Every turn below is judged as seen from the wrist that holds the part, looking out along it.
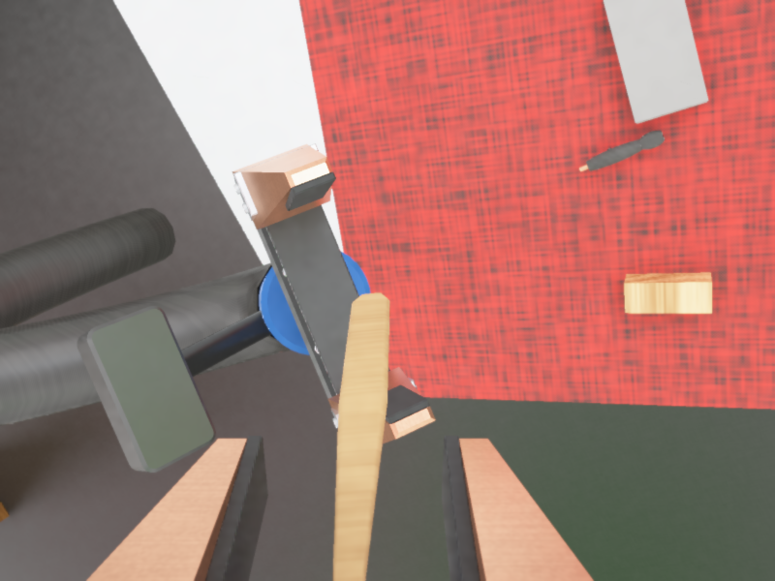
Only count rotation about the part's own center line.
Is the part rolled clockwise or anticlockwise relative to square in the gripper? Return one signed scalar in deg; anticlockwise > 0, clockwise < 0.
7

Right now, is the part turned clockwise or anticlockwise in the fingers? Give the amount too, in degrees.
Anticlockwise, 7°
